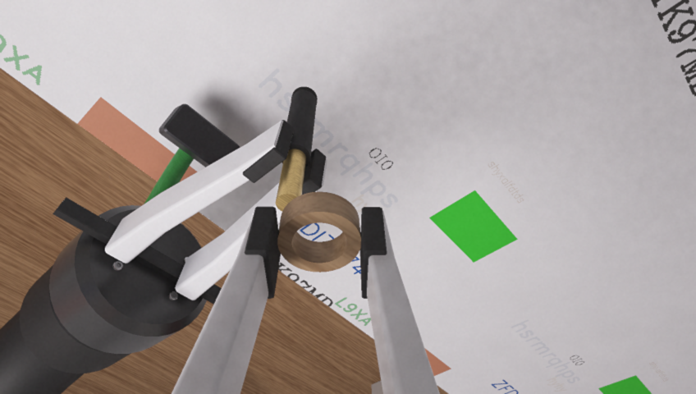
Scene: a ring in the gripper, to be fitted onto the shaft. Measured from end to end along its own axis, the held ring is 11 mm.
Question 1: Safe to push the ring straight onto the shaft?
No. Shift the ring 12.5 mm to the left. Then guide it straight on.
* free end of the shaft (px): [288, 203]
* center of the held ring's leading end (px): [319, 222]
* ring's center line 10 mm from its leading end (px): [319, 241]
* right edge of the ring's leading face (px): [358, 225]
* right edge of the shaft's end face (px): [300, 205]
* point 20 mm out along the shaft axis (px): [282, 240]
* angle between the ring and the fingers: 2°
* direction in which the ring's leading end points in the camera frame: [-0.04, -0.62, 0.79]
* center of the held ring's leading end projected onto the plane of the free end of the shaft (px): [321, 202]
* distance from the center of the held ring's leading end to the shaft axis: 12.7 mm
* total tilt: 2°
